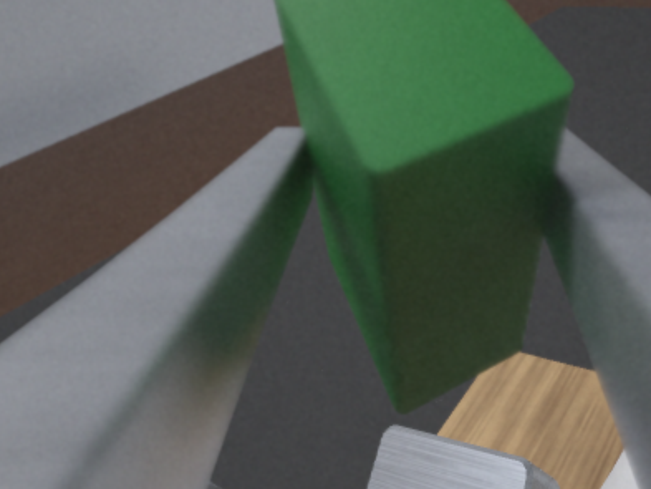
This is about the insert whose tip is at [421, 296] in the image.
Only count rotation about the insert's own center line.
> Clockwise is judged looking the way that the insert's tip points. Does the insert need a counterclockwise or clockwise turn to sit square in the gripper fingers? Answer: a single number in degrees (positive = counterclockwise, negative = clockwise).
-26
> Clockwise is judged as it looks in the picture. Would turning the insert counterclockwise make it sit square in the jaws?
no
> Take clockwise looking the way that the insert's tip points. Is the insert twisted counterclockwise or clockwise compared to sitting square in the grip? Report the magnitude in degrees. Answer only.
26° counterclockwise
